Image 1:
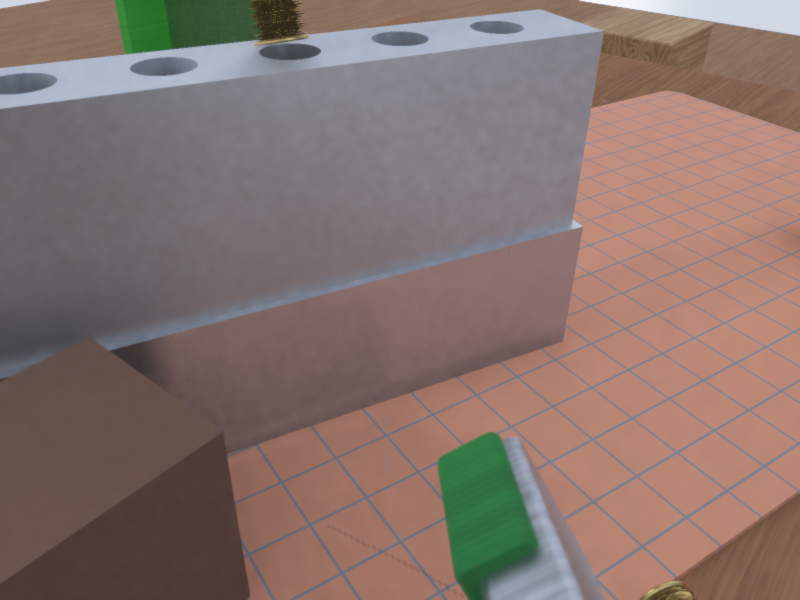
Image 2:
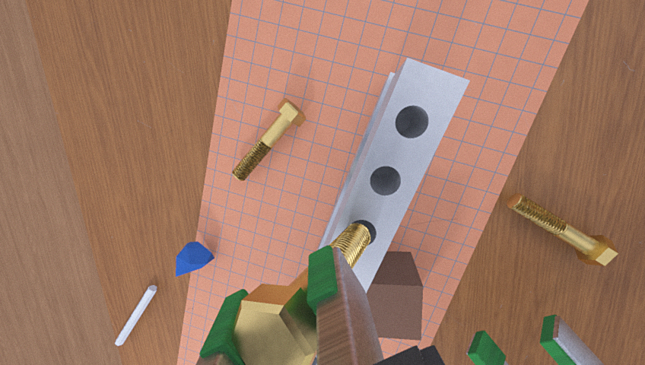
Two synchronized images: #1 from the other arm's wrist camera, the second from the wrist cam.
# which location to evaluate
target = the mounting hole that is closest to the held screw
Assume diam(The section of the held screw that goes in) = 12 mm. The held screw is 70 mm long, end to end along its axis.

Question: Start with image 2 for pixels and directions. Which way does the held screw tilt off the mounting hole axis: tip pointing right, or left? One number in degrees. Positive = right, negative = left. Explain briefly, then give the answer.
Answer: Tip at (357, 235)
50 mm back along its center line: (307, 297)
If it were straight, that would be at (354, 315)
The difference has a component of 48.1 px left
At about 3.72 px/mm, that's 48.1 / 3.72 = 12.9 mm
Its rear end leans asin(12.9 / 50) = 15° that way, so its tip points right
Answer: 15
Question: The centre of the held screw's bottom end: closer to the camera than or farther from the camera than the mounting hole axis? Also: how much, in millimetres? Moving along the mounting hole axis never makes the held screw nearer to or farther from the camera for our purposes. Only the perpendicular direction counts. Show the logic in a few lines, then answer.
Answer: Image 2: tip at (357, 235), mounting hole at (361, 233)
Image 1: tip at (282, 42), mounting hole at (290, 51)
Let g be the gap along the axis, d the offset away from image 2's camera, and s the offset to the right in image 2
s ≈ -1.8 mm
In image 2 it looks 1.1 mm out along the axis: 0.4 g + 0.92 d + 0.02 s = 1.1
In image 1 it looks 1.8 mm out along the axis: 0.97 g - 0.17 d - 0.2 s = 1.8
Solving: g = 1.6 mm, d = 0.5 mm
Answer: 0.5 mm farther
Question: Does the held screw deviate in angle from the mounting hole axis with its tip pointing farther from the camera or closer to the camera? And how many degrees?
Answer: 3° farther
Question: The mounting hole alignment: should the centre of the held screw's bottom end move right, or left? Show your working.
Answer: Tip at (357, 235), mounting hole at (361, 233)
Gap along the axis ≈ 1.6 mm
Pushed straight in, it lands at (357, 234)
Its miss has a component of 4.0 px left
Scale that way ≈ 2.27 px/mm
Offset = 4.0 / 2.27 = 1.8 mm
Answer: Right
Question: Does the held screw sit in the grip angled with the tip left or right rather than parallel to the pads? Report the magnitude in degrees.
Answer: 19° right
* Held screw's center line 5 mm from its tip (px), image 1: (277, 16)
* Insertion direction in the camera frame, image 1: [-0.02, 0.83, 0.56]
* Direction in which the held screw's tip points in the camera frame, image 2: [0.40, -0.16, 0.90]
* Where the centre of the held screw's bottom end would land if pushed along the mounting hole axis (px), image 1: (282, 50)
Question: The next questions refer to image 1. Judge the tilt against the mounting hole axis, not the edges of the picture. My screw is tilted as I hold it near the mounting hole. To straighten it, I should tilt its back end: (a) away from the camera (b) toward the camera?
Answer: b
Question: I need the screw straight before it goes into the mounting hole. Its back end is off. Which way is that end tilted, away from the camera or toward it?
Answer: Away from the camera.
